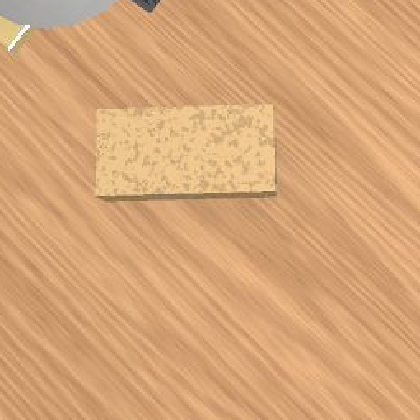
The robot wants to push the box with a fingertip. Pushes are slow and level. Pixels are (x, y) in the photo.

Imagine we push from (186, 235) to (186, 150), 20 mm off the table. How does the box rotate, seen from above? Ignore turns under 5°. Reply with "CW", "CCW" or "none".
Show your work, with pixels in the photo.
In the photo, it goes mostly up.
The center of mass is at (188, 153).
The push's line passes through the center of mass.
Pushing up, through the center of mass, slides it with almost no turn.
Answer: none
